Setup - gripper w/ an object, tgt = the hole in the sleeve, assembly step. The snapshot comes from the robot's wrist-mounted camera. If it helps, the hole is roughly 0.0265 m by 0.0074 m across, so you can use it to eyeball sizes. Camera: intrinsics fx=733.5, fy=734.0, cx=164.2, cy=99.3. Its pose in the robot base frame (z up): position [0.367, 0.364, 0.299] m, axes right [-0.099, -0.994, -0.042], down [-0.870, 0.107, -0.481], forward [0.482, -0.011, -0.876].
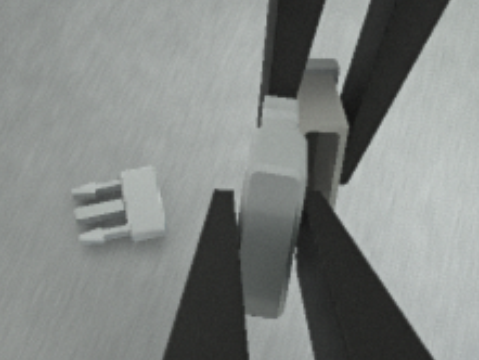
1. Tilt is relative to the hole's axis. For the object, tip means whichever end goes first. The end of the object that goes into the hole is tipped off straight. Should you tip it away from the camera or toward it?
toward
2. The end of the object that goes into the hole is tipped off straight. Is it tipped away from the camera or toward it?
away
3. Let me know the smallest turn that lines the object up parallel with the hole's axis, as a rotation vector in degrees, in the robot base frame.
[3, -9, 7]
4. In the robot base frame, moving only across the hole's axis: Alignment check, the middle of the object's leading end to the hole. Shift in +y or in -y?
-y
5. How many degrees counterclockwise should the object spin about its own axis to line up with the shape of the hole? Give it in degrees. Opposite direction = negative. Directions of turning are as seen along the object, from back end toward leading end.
3
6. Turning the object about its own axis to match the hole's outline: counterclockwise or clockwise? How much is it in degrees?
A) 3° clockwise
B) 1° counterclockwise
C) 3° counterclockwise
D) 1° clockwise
C
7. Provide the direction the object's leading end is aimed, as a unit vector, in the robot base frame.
[0.76, -0.23, -0.61]
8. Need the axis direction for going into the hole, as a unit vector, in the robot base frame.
[0.86, -0.11, -0.50]
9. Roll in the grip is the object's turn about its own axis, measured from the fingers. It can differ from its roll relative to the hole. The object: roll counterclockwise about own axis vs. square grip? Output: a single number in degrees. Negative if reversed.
-5
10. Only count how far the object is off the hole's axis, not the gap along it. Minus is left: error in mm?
-7 mm
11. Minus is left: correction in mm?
7 mm
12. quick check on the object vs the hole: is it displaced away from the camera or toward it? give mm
toward the camera, 12 mm
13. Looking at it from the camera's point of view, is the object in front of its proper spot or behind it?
front
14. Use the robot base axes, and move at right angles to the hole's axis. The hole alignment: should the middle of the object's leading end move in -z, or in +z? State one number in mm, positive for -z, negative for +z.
9
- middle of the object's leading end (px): (274, 148)
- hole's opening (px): (315, 182)
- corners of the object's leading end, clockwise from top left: (264, 95), (298, 99), (282, 198), (250, 193)
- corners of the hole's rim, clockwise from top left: (305, 131), (340, 132), (324, 228), (292, 227)
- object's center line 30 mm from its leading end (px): (266, 226)
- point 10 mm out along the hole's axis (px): (321, 211)
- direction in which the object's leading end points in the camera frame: [0.18, -0.39, 0.90]
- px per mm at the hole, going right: 4.6
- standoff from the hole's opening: 2 mm
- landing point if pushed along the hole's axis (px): (273, 142)
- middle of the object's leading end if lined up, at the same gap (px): (316, 188)
